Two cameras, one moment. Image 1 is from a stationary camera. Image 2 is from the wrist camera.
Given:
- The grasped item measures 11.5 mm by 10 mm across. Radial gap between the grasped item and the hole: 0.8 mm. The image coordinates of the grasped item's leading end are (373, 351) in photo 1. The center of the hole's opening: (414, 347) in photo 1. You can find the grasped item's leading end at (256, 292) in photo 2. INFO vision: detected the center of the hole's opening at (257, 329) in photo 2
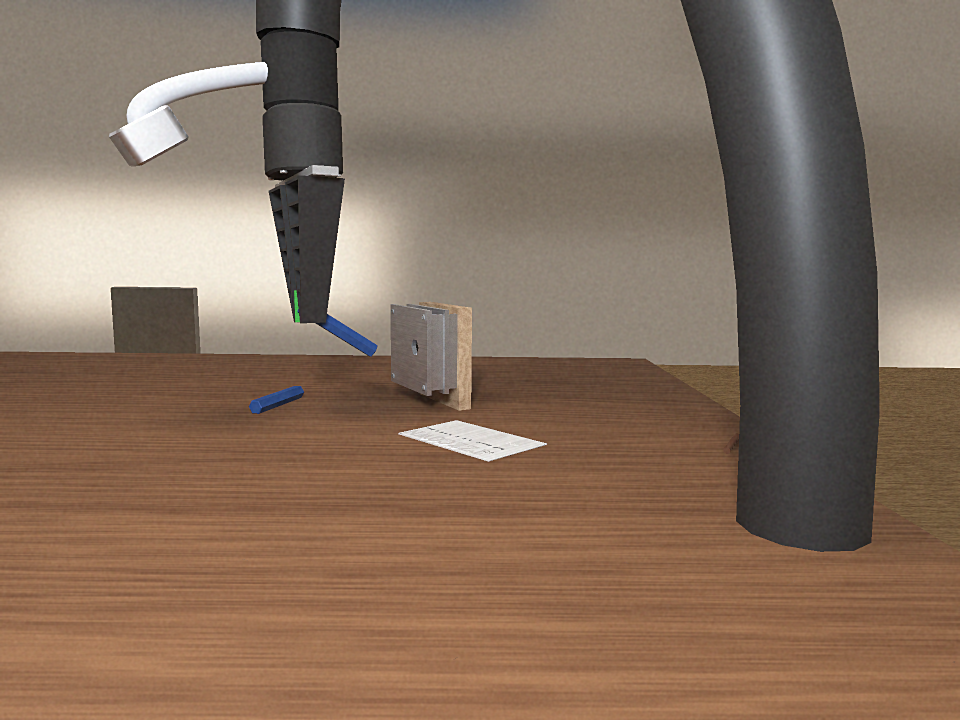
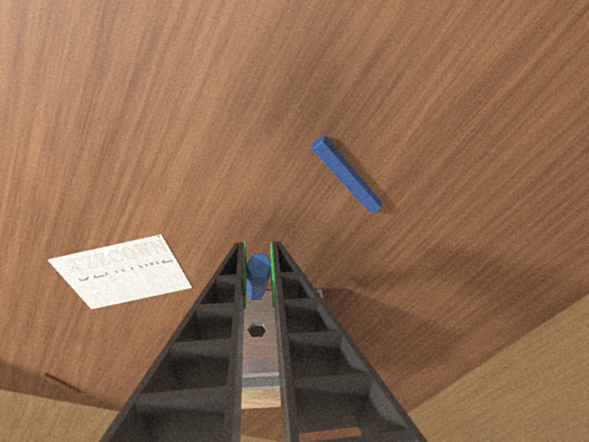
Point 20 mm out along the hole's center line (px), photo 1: (391, 348)
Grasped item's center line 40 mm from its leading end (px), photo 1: (329, 323)
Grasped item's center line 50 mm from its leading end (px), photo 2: (258, 272)
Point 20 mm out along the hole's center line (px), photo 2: (256, 309)
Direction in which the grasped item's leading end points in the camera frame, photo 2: [-0.15, 0.40, 0.90]
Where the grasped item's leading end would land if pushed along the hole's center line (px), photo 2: (257, 328)
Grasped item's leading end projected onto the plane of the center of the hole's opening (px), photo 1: (414, 348)
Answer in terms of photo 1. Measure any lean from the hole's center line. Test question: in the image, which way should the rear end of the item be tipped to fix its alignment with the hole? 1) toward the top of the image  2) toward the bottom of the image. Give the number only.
2
